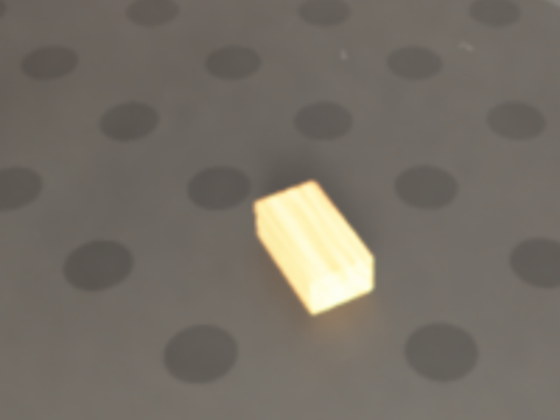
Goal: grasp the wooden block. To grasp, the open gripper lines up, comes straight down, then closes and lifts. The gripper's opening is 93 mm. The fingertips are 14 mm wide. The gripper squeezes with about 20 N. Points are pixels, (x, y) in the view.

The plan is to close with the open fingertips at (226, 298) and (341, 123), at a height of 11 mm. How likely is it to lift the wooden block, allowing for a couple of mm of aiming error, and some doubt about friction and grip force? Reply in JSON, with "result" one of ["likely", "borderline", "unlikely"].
{"result": "borderline"}
